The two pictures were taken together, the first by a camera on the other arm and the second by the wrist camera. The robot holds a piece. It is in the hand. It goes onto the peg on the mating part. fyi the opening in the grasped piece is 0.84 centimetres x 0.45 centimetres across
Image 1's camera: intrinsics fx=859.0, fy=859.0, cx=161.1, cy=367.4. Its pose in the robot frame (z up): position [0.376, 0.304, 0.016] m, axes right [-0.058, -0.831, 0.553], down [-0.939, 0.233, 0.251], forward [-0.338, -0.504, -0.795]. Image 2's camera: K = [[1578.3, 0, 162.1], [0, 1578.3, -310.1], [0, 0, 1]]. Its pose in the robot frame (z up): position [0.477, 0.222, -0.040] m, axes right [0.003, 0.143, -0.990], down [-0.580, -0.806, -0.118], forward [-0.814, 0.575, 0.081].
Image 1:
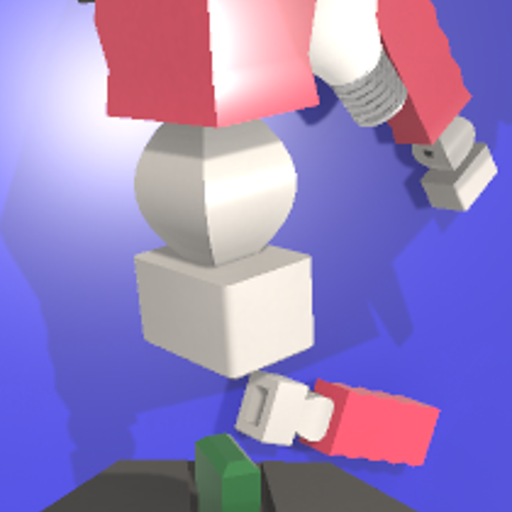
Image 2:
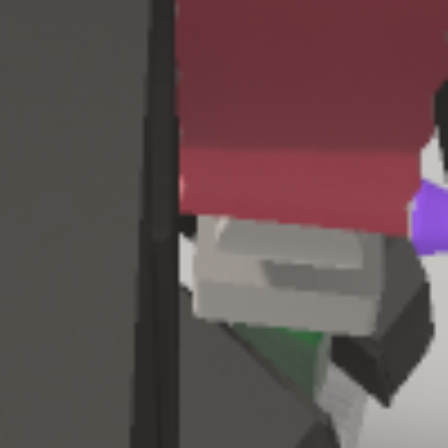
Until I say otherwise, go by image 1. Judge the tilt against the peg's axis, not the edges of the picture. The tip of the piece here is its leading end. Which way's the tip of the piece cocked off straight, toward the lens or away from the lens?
Away

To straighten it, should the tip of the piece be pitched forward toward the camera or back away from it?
The tip should be pitched forward toward the camera.

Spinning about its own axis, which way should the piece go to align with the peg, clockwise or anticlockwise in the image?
It should go clockwise.

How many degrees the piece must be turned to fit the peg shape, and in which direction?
18.7° clockwise

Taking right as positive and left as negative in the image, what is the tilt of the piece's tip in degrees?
4.4°

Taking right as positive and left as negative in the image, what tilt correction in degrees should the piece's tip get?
-4.4°
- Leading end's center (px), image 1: (226, 343)
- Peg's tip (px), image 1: (227, 447)
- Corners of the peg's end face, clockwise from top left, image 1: (207, 435), (225, 432), (247, 459), (228, 462)
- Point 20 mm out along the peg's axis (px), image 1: (228, 246)
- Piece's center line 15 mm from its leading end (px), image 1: (213, 182)
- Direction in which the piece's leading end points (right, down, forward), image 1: [0.10, 0.91, 0.41]
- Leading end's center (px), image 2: (286, 264)
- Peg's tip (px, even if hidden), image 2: (283, 302)
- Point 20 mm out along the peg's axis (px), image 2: (284, 227)
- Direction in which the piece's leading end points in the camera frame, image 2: [0.03, 0.65, 0.76]
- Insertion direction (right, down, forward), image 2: [0.06, 0.59, 0.81]
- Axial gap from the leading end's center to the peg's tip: 10.8 mm
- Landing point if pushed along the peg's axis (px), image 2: (285, 302)
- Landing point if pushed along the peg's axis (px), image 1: (225, 446)

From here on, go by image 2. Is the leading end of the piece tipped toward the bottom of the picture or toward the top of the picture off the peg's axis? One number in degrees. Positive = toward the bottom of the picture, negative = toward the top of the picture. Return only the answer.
4.4

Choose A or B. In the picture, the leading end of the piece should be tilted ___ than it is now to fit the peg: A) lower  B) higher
B
